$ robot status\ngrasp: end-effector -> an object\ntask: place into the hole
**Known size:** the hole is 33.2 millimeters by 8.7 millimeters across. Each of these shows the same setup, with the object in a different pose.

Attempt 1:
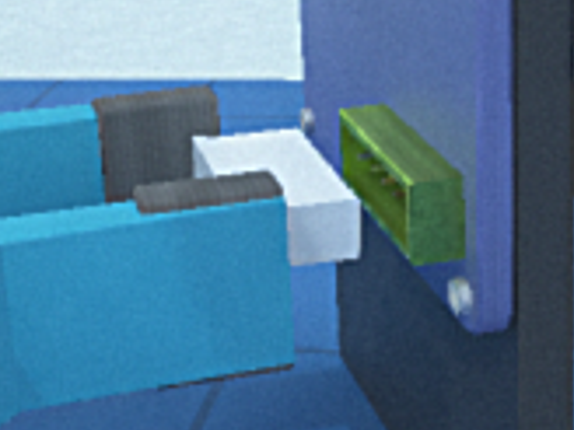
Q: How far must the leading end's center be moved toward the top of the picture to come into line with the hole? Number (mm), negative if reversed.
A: +0.1
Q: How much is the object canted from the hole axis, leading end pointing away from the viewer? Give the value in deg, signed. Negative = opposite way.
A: +0.1
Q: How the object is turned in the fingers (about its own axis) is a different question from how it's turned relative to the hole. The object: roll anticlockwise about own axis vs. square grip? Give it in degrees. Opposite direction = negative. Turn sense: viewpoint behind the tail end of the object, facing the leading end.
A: 0.0
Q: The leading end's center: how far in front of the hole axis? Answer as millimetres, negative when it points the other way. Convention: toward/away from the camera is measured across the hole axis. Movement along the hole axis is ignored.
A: 0.0
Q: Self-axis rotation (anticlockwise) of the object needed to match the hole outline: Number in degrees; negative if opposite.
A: 0.0
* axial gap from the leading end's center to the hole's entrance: 6.7 mm

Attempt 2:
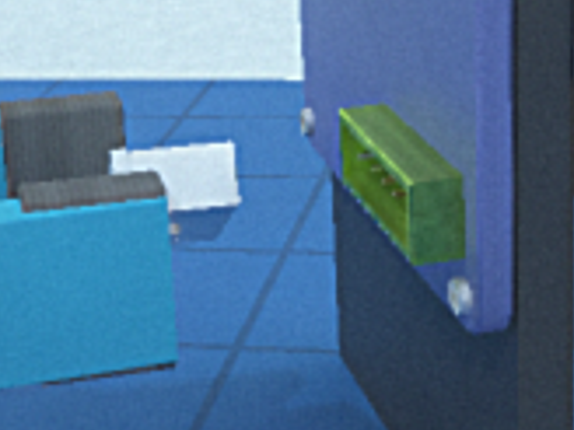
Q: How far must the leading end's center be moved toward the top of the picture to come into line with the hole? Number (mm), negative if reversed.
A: -1.0
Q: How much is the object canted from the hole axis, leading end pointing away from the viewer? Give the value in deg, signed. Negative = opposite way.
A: -3.1
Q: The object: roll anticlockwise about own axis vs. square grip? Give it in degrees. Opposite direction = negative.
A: +29.3
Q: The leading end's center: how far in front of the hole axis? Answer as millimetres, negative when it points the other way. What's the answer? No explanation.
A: -3.6
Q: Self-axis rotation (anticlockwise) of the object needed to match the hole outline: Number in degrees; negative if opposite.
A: -29.3
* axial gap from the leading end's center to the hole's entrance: 21.1 mm
